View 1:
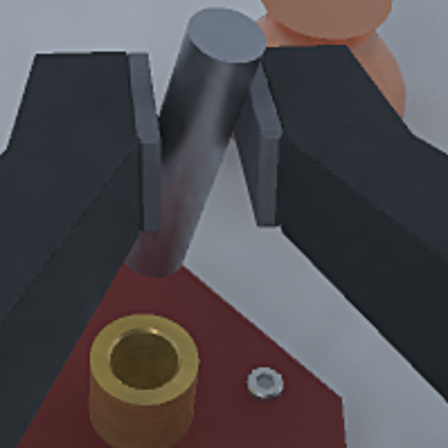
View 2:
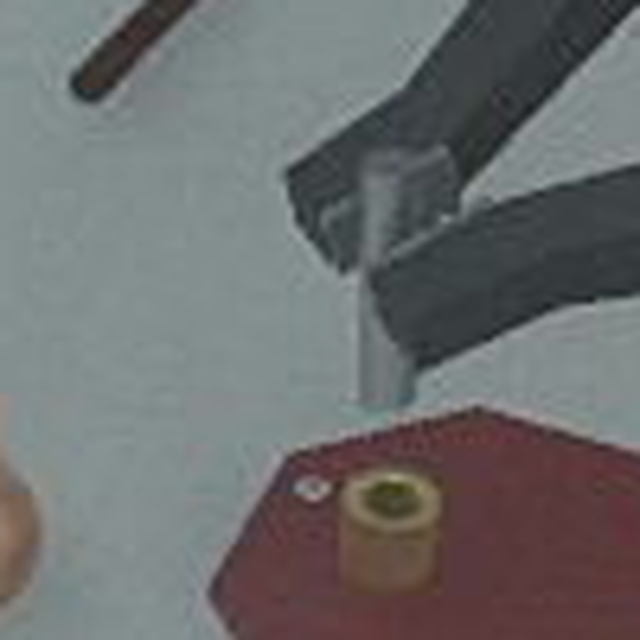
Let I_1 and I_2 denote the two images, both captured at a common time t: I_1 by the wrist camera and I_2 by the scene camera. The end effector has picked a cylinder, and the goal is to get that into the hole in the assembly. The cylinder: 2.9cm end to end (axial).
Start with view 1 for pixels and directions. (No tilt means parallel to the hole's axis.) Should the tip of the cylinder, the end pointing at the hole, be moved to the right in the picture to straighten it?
Yes

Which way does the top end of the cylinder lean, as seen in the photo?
Right

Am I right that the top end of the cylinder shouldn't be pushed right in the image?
Yes

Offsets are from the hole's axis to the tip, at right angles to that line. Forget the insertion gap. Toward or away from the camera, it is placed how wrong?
Too far away from the camera

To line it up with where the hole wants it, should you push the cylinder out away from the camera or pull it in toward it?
Pull in
